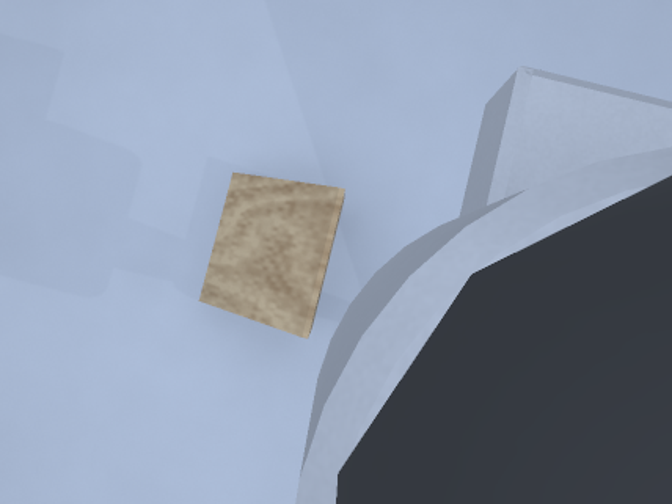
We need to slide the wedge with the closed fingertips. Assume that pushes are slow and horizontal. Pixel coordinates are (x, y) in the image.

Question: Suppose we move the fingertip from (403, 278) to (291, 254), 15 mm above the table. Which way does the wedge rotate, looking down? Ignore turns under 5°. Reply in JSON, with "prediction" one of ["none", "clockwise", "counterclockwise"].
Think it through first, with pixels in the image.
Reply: In the image, it goes mostly left.
The center of mass is at (285, 253).
The push's line passes through the center of mass.
Pushing left, through the center of mass, slides it with almost no turn.
Answer: {"prediction": "none"}
